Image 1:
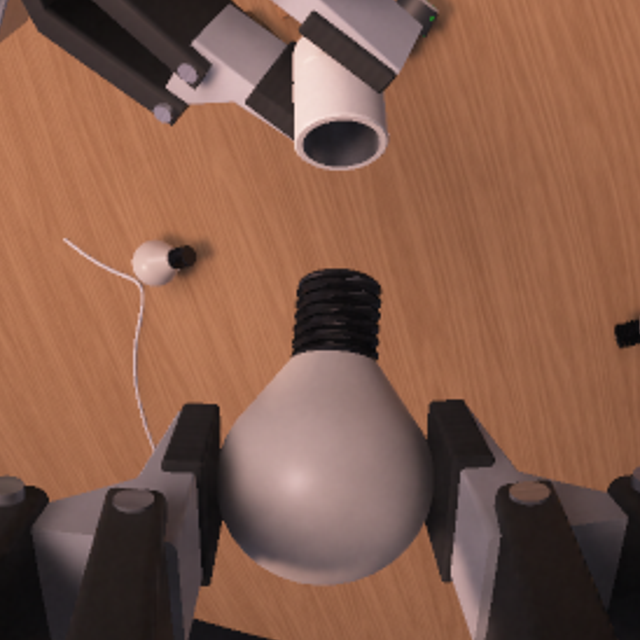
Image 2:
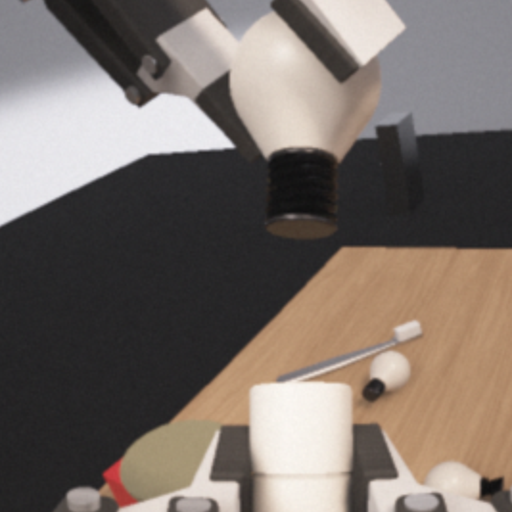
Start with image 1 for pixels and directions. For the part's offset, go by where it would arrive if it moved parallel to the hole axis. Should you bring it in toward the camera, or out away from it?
Out away from it
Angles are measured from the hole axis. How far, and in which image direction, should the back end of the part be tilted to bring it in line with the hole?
5.1° to the right
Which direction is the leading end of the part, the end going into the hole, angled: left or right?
right
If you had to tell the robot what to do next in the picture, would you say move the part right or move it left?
I'd say move it right.
